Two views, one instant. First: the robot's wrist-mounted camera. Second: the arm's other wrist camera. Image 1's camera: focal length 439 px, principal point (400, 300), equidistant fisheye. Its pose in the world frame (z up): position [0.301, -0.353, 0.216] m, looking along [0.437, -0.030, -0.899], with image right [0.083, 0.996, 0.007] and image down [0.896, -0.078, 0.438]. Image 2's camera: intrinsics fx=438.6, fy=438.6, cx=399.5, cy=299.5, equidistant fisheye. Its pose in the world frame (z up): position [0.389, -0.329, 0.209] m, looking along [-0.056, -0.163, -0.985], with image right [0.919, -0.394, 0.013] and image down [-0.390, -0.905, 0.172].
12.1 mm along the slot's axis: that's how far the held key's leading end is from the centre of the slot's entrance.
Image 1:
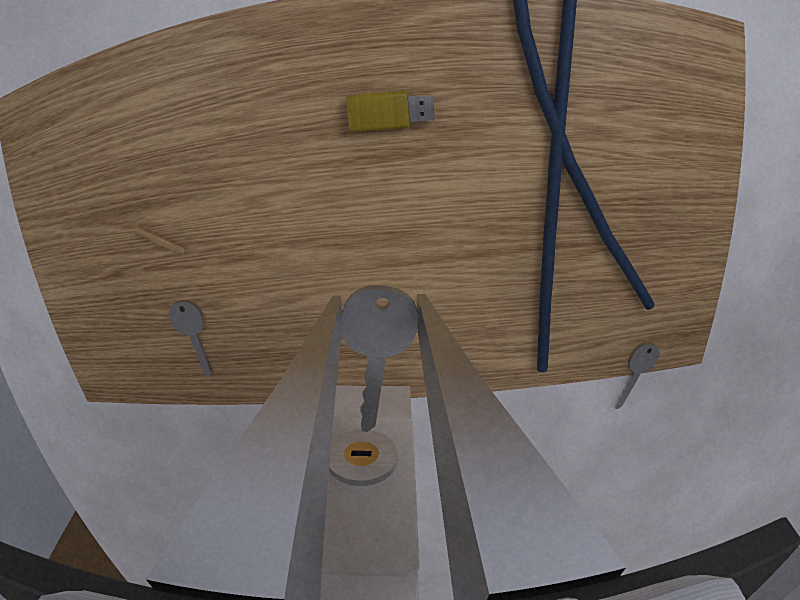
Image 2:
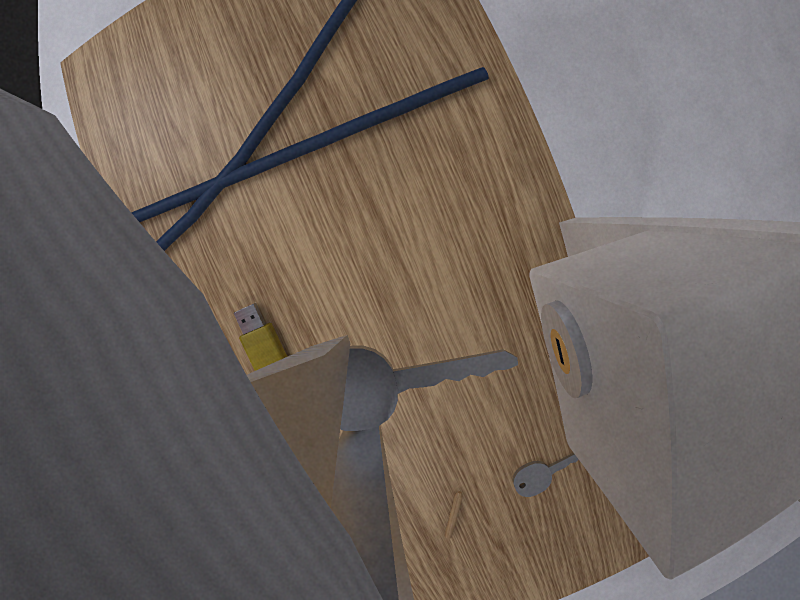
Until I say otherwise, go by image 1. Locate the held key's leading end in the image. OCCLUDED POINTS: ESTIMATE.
(364, 429)

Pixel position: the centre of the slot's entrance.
(361, 453)

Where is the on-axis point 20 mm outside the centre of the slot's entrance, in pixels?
(358, 412)

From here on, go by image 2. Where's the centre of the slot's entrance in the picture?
(560, 351)

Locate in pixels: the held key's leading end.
(516, 360)

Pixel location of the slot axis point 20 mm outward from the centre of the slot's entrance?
(489, 376)

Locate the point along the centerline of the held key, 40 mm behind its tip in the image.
(364, 387)

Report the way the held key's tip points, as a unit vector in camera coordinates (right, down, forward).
[0.98, -0.17, -0.03]

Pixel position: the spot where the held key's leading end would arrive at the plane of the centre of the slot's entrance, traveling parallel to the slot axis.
(558, 345)

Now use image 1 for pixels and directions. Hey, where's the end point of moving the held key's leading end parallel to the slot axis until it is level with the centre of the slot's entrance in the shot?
(366, 453)

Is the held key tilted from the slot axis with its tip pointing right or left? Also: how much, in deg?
Left, 8 degrees

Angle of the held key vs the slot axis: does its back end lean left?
No

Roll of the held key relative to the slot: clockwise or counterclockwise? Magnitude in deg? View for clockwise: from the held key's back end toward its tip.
Counterclockwise, 2 degrees
